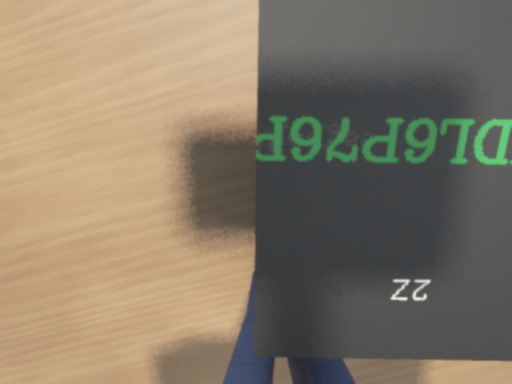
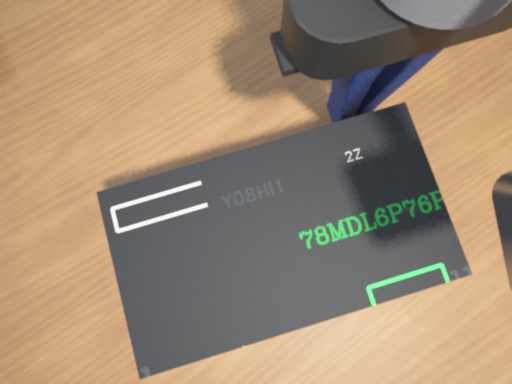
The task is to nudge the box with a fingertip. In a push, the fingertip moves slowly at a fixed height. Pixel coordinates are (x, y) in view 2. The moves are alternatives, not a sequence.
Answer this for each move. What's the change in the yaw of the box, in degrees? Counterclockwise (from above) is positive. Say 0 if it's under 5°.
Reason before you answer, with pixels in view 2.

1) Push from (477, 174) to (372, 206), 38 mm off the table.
Center of mass: (276, 236)
Looking along the push, its line passes 1 mm right of the center of mass.
That leaves almost no lever to turn it.
Answer: 0

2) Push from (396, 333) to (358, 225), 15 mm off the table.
Center of mass: (276, 236)
Looking along the push, its line passes 58 mm right of the center of mass.
Pushing on the right turns it counterclockwise.
Answer: 24

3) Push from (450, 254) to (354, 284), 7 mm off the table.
Center of mass: (276, 236)
Looking along the push, its line passes 47 mm left of the center of mass.
Pushing on the left turns it clockwise.
Answer: -15
